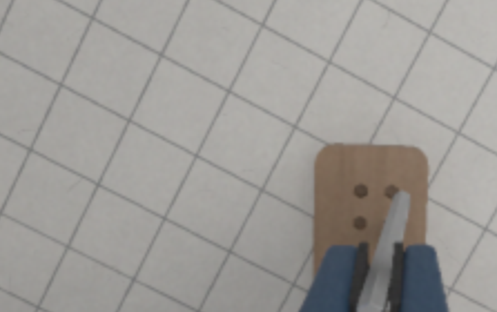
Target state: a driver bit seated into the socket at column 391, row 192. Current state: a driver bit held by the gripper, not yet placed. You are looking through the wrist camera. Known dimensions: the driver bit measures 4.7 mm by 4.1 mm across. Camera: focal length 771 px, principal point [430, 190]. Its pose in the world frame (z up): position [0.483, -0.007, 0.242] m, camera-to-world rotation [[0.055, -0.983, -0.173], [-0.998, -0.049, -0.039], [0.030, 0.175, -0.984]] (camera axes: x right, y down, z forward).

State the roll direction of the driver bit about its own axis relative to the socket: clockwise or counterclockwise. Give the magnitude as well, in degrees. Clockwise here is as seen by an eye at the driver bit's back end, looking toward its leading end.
Can't tell exactly from this view: somewhere between 14° clockwise and 21° counterclockwise. A closer look or another angle would help.
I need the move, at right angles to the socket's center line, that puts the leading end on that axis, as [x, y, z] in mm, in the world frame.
[-5.6, 3.3, 0.0]
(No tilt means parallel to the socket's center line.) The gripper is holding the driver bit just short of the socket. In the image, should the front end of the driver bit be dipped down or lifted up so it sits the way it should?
down
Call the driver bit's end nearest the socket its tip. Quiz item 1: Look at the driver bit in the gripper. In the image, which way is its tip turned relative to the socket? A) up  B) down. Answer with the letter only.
A
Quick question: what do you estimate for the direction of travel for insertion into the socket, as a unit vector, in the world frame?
[0.00, 0.00, -1.00]
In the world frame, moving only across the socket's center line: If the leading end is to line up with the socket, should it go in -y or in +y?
+y
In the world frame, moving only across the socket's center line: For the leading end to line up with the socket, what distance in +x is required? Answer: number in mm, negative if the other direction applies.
-6
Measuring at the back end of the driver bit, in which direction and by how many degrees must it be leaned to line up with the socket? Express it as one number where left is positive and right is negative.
-3°
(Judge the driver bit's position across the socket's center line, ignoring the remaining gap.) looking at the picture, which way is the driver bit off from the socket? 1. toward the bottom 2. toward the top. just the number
2
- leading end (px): [402, 199]
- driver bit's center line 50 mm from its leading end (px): [387, 254]
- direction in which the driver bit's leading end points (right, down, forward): [0.02, -0.20, 0.98]
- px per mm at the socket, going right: 3.2
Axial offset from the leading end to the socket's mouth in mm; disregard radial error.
Can't tell exactly from nearly end-on: probably 34 to 59 mm. A side view would help.
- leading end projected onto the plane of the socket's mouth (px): [403, 174]
